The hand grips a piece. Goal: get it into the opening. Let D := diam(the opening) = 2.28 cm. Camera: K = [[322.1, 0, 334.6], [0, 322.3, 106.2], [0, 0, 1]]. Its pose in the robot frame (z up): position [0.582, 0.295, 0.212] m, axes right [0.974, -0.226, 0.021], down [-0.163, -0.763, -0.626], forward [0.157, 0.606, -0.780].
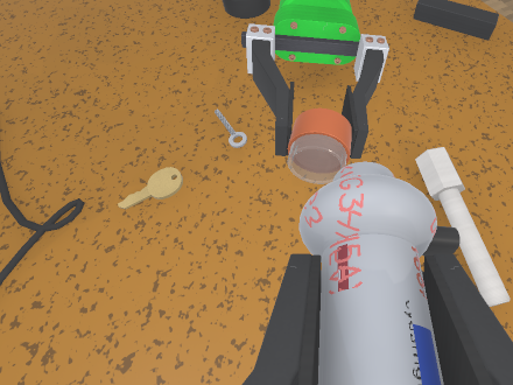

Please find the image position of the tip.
(363, 180)
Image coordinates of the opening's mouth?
(316, 166)
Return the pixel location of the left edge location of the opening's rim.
(291, 163)
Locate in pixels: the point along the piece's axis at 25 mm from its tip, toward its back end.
(369, 259)
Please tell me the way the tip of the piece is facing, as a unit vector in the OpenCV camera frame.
[0.00, -0.65, 0.76]
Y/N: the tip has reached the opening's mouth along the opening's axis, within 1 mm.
No
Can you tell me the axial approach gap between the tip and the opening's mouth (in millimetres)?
28.4
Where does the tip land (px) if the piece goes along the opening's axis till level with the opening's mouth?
(366, 120)
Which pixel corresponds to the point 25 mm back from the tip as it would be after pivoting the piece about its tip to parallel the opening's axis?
(360, 258)
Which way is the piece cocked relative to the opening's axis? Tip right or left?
Left
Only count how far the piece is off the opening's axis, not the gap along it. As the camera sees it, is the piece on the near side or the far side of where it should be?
the near side
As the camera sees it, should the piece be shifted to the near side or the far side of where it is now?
the far side
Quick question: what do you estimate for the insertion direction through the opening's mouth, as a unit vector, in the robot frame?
[0.32, 0.93, -0.18]
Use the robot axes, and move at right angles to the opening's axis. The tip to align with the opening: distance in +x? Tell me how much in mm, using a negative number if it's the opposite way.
-20.3
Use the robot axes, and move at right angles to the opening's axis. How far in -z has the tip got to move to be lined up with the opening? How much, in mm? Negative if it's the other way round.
31.2
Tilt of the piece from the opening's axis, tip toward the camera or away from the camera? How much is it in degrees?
1° away
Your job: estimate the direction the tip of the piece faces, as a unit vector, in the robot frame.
[0.23, 0.96, -0.18]
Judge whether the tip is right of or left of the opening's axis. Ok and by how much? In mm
18.4 mm right
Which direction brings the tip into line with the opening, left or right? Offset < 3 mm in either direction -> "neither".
Left
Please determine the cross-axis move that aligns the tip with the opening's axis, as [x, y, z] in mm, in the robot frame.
[-20.3, 1.1, -31.2]
